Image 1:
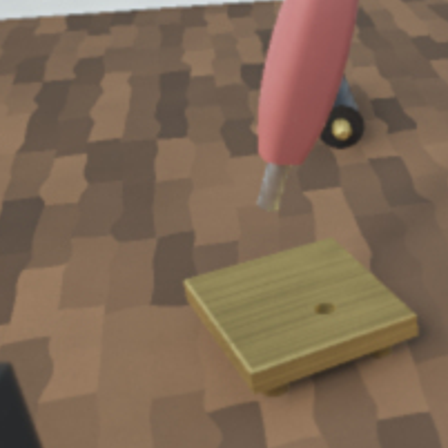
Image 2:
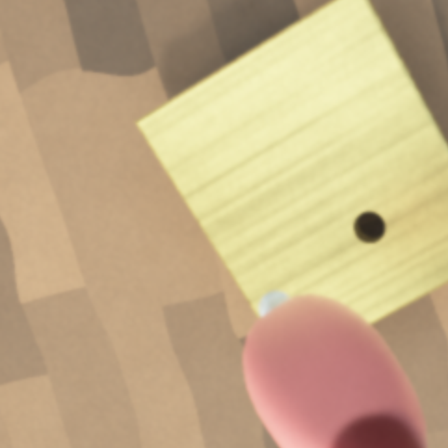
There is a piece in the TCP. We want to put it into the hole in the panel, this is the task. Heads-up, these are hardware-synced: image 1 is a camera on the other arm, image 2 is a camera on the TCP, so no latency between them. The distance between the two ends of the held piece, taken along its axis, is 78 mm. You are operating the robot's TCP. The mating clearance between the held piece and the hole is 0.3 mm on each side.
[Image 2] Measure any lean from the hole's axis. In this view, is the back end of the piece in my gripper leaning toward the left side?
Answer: No
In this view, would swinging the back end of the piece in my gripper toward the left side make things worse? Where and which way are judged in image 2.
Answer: No
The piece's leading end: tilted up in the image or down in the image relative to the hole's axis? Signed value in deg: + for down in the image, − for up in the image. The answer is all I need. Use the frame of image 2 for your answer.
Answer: -1
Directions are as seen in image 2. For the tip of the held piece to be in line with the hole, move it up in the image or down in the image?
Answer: up
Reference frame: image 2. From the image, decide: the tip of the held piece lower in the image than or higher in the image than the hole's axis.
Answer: lower
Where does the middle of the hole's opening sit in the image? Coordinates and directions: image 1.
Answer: (325, 308)
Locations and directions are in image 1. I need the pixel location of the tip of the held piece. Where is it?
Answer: (267, 206)
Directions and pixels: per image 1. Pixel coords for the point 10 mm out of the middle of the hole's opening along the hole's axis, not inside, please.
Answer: (320, 262)
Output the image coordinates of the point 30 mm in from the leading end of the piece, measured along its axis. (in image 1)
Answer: (312, 39)
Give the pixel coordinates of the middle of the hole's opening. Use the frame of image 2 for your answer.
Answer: (369, 227)
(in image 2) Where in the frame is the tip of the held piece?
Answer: (276, 307)
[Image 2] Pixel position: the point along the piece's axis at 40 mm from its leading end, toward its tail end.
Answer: (360, 435)
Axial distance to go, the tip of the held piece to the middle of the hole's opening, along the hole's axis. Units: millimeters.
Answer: 23.9 mm
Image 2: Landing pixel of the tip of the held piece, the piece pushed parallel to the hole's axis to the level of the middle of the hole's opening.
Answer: (314, 265)
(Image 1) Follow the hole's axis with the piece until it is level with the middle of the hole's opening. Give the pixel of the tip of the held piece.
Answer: (283, 324)
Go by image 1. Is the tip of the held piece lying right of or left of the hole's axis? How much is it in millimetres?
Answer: left, 7.8 mm
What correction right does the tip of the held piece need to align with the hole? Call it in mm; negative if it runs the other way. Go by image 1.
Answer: 7.8
